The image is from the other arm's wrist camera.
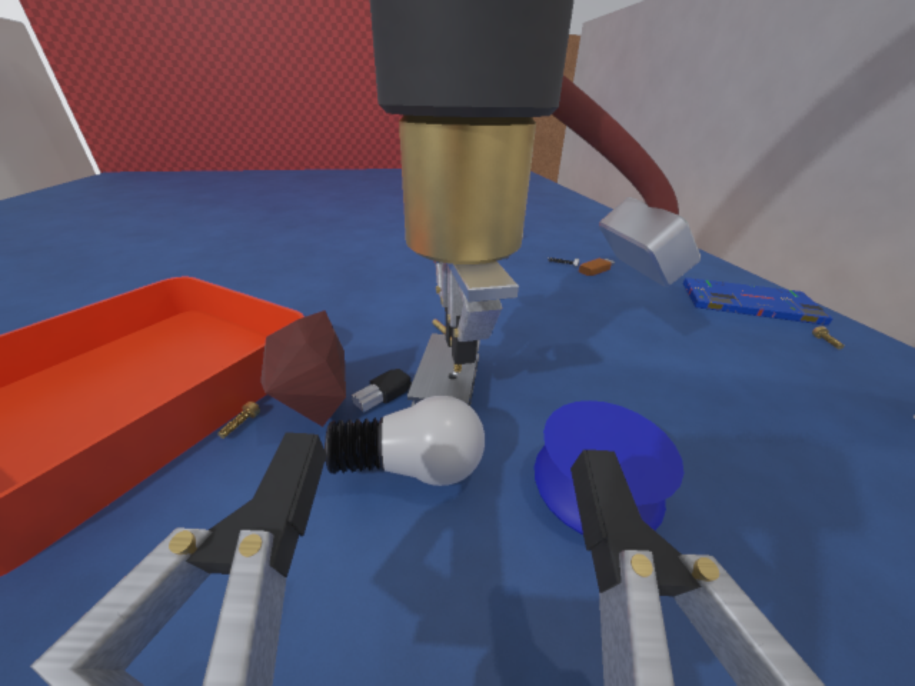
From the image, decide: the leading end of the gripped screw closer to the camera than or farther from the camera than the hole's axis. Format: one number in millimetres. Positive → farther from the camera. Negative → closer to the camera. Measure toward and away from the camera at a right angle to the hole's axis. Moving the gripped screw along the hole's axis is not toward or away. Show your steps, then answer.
Lower end at [457, 370], hole at [452, 375]
Gap along the axis ≈ 3.9 mm
Pushed straight in, it lands at [457, 375]
Its miss has a component of 0.8 px farther from the camera
Scale that way ≈ 0.98 px/mm
Offset = 0.8 / 0.98 = 0.8 mm
Answer: 0.8
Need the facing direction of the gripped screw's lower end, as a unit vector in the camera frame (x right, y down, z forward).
[-0.01, 0.83, 0.55]
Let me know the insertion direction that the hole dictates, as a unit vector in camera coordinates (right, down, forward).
[-0.01, 0.83, 0.55]
